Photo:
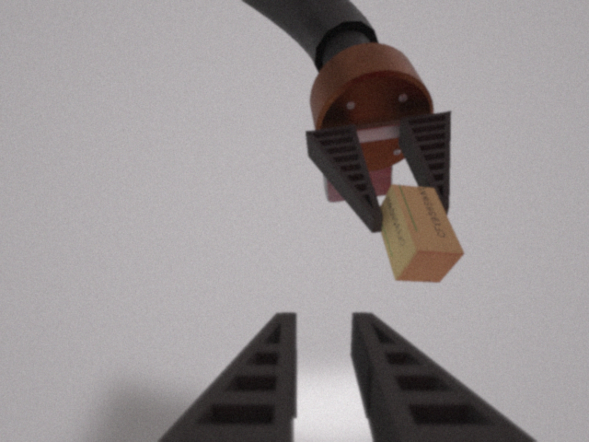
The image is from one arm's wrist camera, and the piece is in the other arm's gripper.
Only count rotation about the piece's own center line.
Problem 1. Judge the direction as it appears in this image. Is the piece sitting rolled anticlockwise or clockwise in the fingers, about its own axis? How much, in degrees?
clockwise, 18 deg
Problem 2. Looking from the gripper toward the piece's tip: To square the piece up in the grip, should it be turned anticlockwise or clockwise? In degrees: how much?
clockwise, 18 deg
